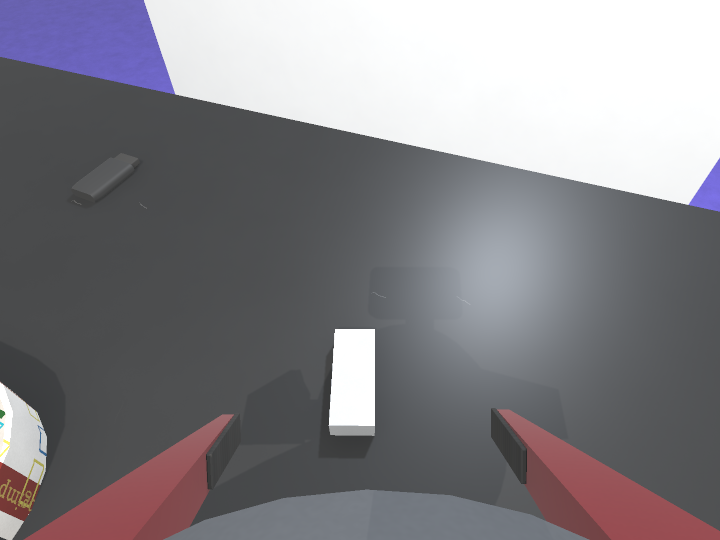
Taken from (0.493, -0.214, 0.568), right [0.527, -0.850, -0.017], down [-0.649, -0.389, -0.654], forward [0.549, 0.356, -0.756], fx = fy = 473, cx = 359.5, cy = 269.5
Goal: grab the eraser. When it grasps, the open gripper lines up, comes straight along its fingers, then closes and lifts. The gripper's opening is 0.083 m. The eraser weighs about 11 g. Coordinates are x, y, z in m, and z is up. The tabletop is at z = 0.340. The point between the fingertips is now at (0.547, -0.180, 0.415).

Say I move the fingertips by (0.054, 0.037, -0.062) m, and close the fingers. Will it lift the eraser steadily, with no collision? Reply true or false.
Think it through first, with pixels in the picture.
Open fingertips: (281, 353) and (440, 350)
Their height above the table: 0.013 m
Way in: clear.
The fingers overlap it by 0.003 m from their tips.
Width at the pads: 0.021 m
Once gripped, the pads press on it about 5° from head-on.
Weight: about 11 g
Center of mass: (353, 379)
The pads can hold that.
Answer: true
